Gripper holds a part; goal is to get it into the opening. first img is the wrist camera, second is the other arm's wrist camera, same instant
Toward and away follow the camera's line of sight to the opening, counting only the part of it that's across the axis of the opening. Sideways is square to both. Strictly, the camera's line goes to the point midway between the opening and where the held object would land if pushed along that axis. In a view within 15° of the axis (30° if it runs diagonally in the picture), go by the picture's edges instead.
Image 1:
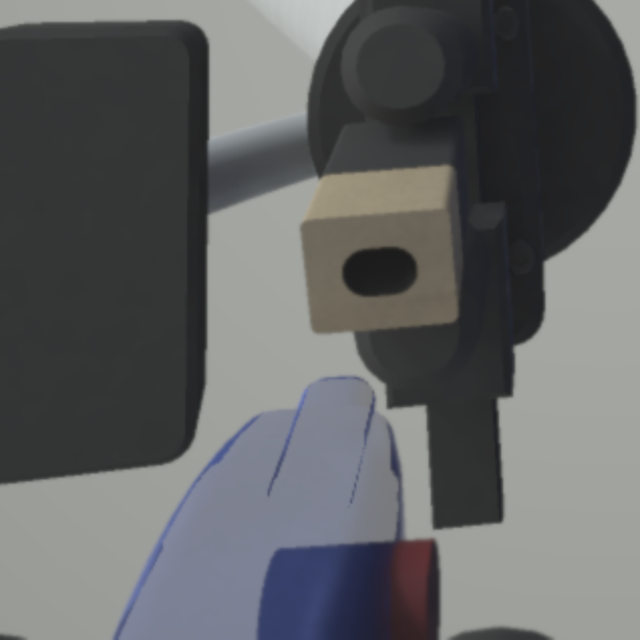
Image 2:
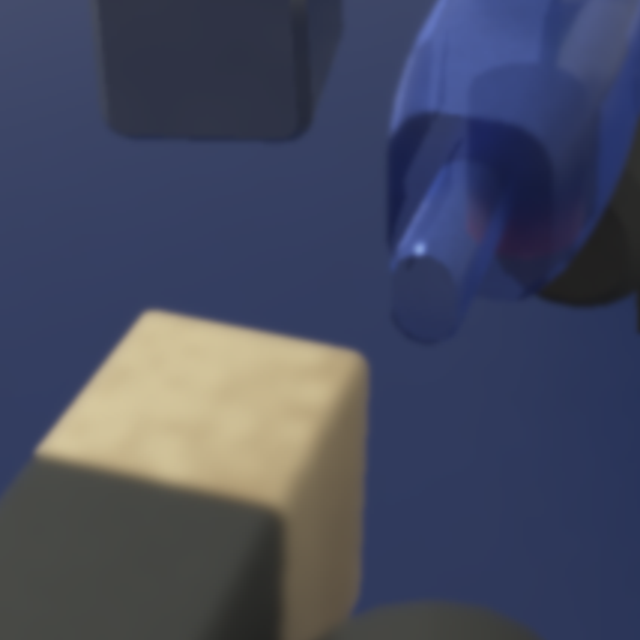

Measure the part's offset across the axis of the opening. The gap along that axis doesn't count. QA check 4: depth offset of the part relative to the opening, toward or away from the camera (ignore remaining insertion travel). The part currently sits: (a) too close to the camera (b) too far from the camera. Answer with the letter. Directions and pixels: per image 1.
b
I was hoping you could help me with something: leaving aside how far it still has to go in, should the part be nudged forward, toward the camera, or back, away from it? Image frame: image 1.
forward
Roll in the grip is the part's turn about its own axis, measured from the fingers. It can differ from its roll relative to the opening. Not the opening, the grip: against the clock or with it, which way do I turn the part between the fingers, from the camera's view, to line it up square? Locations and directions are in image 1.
with
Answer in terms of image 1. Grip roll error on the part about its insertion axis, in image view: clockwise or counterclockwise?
counterclockwise
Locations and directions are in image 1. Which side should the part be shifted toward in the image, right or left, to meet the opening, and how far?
Right, 0.6 mm
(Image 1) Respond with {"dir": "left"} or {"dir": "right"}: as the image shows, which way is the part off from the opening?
{"dir": "left"}
